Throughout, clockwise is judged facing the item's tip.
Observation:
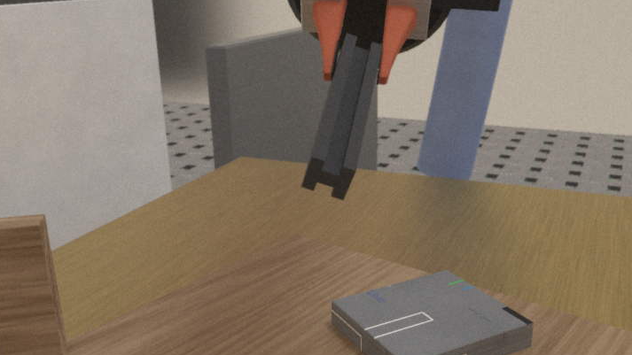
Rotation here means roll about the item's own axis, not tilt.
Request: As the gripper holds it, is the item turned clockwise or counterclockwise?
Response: clockwise
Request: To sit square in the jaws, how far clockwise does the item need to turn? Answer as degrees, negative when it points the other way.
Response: -15.5
